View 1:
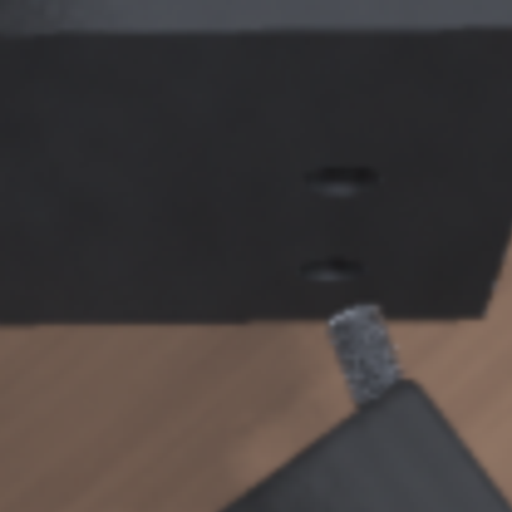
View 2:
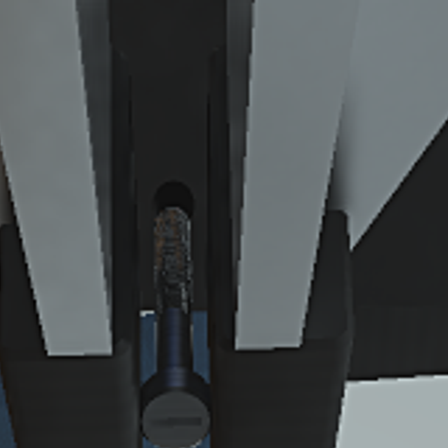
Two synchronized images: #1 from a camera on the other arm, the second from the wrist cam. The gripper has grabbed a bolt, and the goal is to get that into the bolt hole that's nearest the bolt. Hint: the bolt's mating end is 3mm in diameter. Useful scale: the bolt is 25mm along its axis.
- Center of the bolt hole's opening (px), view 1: (332, 270)
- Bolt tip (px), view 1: (352, 317)
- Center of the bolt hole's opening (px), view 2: (173, 205)
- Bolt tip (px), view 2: (172, 224)
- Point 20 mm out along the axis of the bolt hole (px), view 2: (174, 264)
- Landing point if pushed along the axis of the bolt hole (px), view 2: (172, 217)
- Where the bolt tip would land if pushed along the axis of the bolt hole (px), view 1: (351, 271)
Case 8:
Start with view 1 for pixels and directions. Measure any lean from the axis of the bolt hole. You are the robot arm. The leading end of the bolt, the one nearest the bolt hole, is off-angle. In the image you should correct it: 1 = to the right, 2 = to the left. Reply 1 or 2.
1
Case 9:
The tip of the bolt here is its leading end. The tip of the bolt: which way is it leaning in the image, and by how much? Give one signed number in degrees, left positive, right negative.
20°
